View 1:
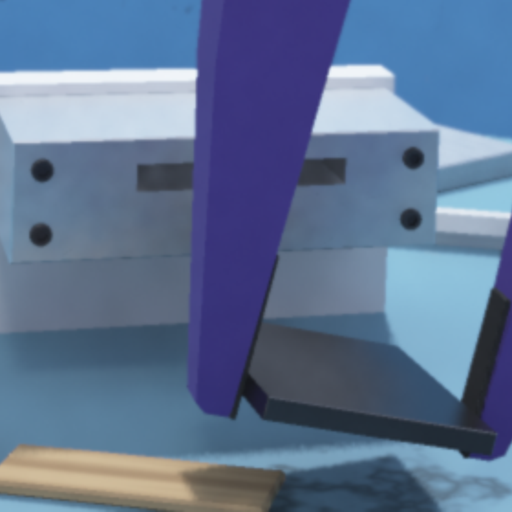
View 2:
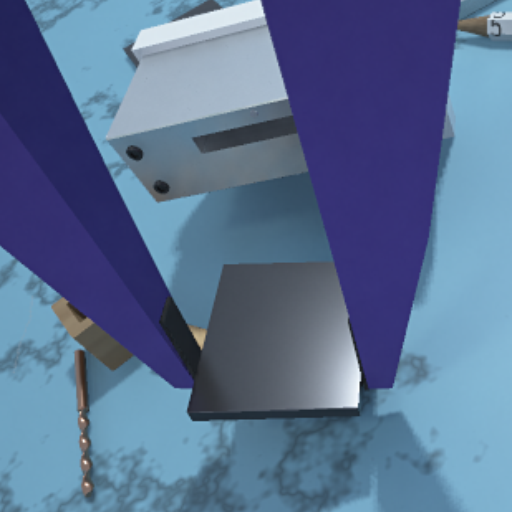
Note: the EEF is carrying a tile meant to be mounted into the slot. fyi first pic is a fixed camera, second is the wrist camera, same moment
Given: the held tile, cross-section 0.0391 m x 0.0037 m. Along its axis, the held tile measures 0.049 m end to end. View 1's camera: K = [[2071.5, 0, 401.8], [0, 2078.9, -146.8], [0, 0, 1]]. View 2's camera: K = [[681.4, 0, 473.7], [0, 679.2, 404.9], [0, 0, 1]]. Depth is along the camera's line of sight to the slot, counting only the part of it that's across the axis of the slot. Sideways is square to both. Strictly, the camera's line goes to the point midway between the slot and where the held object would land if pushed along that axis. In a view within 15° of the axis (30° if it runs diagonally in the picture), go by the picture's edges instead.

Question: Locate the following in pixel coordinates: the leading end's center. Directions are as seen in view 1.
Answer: [294, 338]
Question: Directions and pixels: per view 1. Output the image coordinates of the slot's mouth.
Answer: [242, 174]
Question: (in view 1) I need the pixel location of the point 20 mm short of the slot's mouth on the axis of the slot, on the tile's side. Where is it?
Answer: [266, 201]
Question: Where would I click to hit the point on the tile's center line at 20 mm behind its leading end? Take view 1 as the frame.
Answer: [328, 371]
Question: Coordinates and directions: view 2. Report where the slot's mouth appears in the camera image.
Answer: [264, 131]
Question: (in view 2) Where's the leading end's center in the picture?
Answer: [298, 267]
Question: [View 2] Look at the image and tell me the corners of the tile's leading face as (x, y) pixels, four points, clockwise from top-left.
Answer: [223, 263], [369, 260], [370, 270], [227, 273]
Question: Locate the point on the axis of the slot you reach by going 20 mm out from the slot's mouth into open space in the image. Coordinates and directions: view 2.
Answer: [251, 180]
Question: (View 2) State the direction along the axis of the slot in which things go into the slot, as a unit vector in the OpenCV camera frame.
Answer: [0.00, -0.85, 0.53]
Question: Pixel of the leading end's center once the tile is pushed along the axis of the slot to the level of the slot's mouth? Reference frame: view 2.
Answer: [312, 192]
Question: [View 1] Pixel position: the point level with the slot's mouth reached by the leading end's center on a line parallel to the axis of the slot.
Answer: [257, 288]
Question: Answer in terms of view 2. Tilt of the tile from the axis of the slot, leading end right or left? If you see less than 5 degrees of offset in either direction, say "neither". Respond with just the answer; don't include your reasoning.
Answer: neither
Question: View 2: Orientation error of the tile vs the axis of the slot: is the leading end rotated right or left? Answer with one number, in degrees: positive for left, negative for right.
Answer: 1
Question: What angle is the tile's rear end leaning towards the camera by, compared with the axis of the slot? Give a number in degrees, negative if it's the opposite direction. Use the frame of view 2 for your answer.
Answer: 3
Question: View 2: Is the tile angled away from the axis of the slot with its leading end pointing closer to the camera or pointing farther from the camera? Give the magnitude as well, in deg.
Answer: 3 degrees farther
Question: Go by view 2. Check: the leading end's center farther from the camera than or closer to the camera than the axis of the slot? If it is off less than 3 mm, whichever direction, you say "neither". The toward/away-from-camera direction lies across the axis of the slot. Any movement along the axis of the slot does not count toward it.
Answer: Farther
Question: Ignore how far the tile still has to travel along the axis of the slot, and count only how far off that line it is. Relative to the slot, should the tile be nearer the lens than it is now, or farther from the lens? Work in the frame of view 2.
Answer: Nearer
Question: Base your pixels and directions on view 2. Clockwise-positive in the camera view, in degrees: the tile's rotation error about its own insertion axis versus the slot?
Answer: 13°
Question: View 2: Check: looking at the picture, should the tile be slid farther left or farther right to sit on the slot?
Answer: Farther left
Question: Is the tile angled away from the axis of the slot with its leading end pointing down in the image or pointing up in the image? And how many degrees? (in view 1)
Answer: 2 degrees down
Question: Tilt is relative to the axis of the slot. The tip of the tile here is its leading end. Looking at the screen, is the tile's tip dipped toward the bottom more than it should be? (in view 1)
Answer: Yes
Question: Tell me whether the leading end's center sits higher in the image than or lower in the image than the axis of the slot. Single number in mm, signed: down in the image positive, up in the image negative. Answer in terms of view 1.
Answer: 22.4
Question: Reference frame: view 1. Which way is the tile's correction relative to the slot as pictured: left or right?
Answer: Left
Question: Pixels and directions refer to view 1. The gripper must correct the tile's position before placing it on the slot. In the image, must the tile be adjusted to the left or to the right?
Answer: To the left
